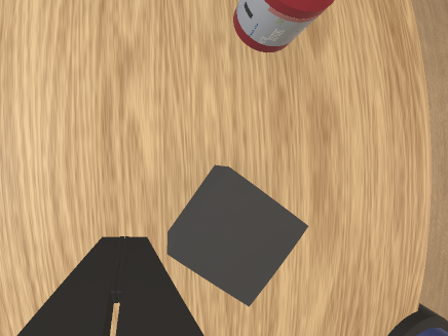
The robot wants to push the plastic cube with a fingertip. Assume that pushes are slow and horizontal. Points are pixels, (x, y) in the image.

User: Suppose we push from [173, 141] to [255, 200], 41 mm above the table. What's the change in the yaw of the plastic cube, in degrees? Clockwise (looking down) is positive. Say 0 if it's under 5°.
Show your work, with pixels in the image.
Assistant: In the image, it goes mostly right.
The center of mass is at [231, 229]. Projected to the push's height, it's at [234, 234].
The push's line passes above the center of mass.
Pushing right, above the center of mass, turns it clockwise.
Answer: 49
